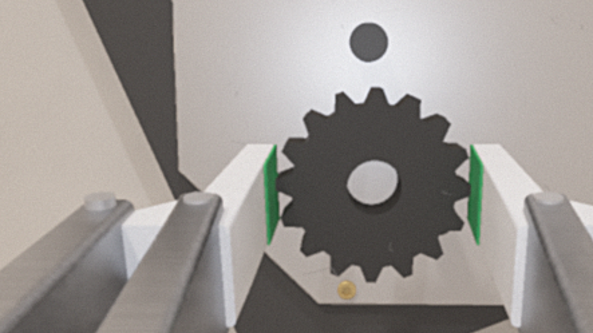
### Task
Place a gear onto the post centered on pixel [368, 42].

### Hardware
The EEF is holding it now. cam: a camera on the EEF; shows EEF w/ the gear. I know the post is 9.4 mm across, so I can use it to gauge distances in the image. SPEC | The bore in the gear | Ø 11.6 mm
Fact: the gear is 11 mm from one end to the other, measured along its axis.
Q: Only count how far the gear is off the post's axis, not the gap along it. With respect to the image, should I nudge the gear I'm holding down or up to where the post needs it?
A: up
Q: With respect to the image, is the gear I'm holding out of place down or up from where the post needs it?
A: down
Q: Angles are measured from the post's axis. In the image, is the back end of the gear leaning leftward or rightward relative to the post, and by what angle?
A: Rightward, 3°
